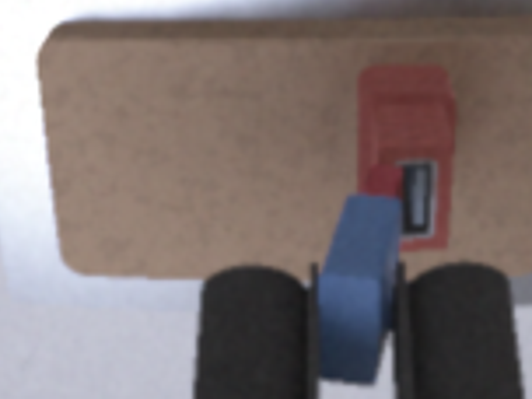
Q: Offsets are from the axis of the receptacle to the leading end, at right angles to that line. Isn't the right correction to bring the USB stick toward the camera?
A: No
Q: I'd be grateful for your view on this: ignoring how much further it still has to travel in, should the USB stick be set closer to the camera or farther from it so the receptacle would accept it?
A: farther
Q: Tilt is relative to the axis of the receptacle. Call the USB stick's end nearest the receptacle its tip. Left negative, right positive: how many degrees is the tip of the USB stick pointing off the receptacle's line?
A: 12°
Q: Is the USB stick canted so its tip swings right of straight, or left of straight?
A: Right
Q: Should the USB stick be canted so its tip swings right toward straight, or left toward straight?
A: Left
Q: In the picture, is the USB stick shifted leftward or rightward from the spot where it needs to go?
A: It's shifted leftward.
